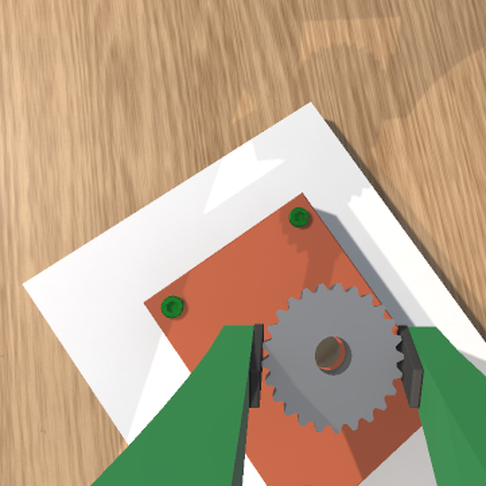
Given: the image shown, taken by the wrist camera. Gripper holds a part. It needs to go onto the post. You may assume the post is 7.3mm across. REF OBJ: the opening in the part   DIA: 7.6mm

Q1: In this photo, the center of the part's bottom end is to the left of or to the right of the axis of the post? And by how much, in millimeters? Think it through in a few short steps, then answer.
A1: Leading end at x=328, y=352, post at x=326, y=351
Gap along the axis ≈ 2.1 mm
Pushed straight on, it lands at x=326, y=351
Its miss has a component of 0.3 px to the right
Scale that way ≈ 4.27 px/mm
Offset = 0.3 / 4.27 = 0.1 mm
Answer: Right, 0.1 mm
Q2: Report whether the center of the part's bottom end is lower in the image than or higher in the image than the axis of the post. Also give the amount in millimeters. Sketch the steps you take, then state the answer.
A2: Leading end at x=328, y=352, post at x=326, y=351
Gap along the axis ≈ 2.1 mm
Pushed straight on, it lands at x=326, y=351
Its miss has a component of 0.1 px toward the bottom of the picture
Scale that way ≈ 4.59 px/mm
Offset = 0.1 / 4.59 = 0.0 mm
Answer: 0.0 mm
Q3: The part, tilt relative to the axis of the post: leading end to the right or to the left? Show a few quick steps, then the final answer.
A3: Leading end at x=328, y=352
10 mm back along its center line: x=332, y=355
If it were straight, that would be at x=338, y=356
The difference has a component of 6.2 px to the left
At about 4.68 px/mm, that's 6.2 / 4.68 = 1.3 mm
Its tail end leans asin(1.3 / 10) = 7° that way, so its leading end points to the right
Answer: Right
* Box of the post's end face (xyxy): [315, 340, 336, 362]
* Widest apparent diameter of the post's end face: 22 px
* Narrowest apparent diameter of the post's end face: 20 px
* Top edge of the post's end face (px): x=326, y=340
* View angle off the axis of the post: 13°
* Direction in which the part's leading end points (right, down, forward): [-0.08, 0.26, 0.96]
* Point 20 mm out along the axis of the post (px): x=348, y=359
